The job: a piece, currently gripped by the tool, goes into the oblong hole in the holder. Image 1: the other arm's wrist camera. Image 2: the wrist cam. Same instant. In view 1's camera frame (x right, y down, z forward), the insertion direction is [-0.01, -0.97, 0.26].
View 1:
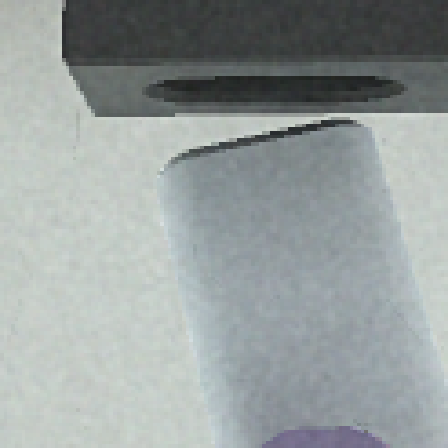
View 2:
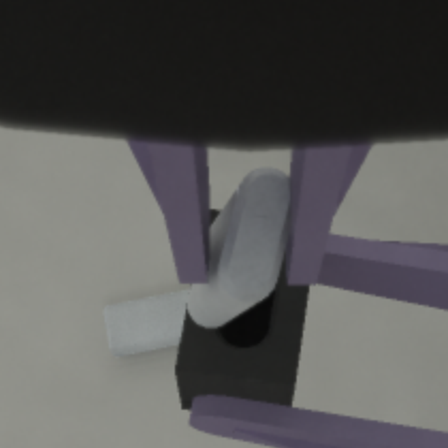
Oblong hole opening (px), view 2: (248, 294)
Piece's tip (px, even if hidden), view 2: (217, 275)

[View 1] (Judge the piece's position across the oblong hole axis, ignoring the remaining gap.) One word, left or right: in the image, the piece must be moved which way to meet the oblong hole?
right

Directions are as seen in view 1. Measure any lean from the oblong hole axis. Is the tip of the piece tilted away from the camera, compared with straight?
Yes

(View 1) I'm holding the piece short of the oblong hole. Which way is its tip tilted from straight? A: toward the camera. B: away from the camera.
B
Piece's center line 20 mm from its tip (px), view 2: (236, 256)

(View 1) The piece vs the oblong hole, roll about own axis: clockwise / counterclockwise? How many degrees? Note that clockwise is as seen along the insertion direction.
4 degrees clockwise

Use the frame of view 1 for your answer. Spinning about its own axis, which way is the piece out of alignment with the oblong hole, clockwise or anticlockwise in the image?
It's out clockwise.
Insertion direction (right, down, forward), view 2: [-0.02, 0.36, 0.93]
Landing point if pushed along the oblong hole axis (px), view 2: (218, 283)

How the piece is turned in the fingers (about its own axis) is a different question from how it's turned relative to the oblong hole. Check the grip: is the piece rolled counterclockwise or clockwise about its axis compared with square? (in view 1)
Clockwise
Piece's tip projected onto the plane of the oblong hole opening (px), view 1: (260, 104)
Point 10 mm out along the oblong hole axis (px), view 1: (275, 222)

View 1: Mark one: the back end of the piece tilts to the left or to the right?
right

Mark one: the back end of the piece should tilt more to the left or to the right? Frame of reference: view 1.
left
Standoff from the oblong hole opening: 3.4 mm
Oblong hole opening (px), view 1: (274, 90)
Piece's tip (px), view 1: (261, 146)

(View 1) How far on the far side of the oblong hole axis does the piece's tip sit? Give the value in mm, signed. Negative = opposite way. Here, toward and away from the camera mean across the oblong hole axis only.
5.3

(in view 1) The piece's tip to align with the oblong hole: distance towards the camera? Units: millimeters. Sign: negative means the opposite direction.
5.3
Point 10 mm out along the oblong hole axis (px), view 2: (249, 269)

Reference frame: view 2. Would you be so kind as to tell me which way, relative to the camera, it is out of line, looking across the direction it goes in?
Away from the camera

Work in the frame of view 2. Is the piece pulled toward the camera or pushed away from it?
pushed
